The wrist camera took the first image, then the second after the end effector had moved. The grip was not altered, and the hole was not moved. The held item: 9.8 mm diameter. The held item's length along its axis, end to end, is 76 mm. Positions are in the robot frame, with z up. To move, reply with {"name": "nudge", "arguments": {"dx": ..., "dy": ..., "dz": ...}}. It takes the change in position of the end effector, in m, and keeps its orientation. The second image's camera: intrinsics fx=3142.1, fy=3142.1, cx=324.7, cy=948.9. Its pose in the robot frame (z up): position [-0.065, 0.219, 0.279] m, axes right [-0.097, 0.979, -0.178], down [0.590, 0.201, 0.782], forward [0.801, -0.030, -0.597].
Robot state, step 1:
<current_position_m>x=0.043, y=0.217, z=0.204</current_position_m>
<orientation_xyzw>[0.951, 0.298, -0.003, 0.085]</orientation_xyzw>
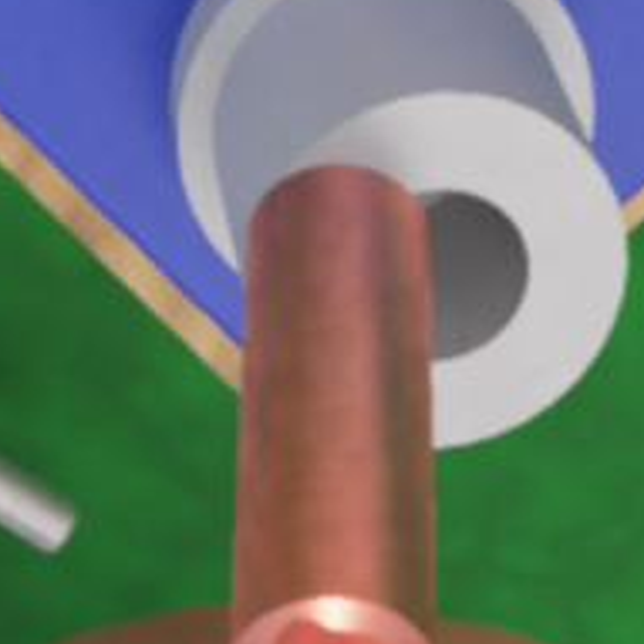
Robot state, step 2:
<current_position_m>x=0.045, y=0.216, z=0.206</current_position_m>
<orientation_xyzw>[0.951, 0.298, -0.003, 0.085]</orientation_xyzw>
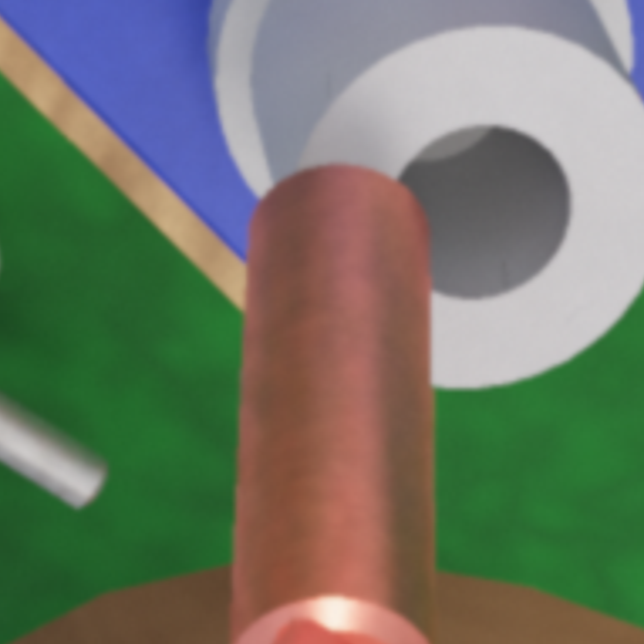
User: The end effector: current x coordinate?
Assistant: 0.045

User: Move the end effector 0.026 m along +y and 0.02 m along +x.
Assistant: {"name": "nudge", "arguments": {"dx": 0.020, "dy": 0.026, "dz": 0.000}}

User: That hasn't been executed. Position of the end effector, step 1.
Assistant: x=0.043, y=0.217, z=0.204
